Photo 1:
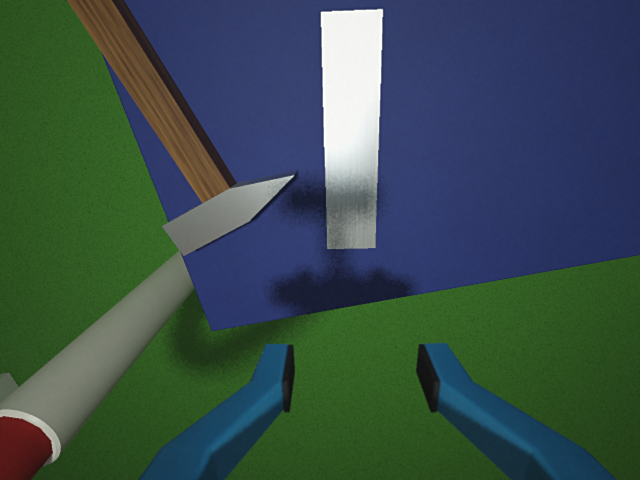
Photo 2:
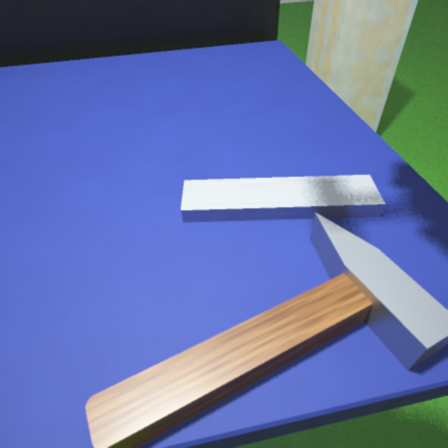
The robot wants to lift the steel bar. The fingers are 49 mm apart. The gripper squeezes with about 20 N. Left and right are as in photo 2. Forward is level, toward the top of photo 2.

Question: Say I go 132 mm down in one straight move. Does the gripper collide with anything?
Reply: No
